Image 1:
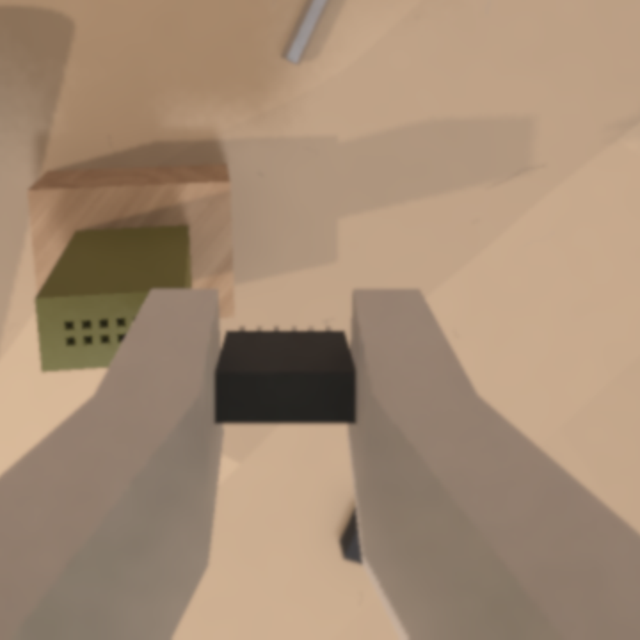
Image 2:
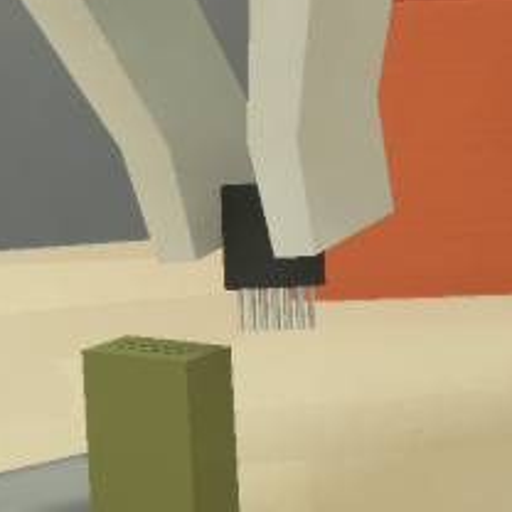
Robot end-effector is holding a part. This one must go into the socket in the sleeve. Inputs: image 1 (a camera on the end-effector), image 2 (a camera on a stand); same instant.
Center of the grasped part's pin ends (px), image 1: [285, 337]
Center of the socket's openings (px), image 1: [113, 330]
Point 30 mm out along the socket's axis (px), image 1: [78, 450]
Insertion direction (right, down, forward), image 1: [-0.11, -0.20, 0.97]
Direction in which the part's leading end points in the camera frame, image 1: [0.00, -0.04, 1.00]
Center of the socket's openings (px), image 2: [156, 348]
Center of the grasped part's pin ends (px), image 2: [276, 329]
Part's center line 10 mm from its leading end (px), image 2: [274, 268]
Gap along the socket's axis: 5.3 mm
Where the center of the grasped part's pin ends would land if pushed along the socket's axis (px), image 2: [278, 361]
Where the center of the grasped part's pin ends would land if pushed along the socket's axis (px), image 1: [281, 321]
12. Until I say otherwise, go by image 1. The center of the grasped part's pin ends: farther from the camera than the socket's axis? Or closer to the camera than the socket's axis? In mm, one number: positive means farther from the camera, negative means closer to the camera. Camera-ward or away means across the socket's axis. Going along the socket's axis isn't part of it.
-1.1
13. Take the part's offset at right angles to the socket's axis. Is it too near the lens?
Yes
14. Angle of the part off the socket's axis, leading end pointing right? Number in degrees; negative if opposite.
7
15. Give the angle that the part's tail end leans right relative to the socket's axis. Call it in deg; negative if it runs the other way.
-7
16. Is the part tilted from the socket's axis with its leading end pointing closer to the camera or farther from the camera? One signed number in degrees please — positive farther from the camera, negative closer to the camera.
9
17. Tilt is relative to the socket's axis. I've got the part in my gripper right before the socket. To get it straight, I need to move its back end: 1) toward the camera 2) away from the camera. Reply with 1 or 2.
2
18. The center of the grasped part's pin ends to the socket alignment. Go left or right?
Left
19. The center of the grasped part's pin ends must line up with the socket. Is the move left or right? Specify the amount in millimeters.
25.6 mm left
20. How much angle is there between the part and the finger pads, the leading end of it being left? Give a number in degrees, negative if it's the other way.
0
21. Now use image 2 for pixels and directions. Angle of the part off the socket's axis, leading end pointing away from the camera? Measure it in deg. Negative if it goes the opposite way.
-11
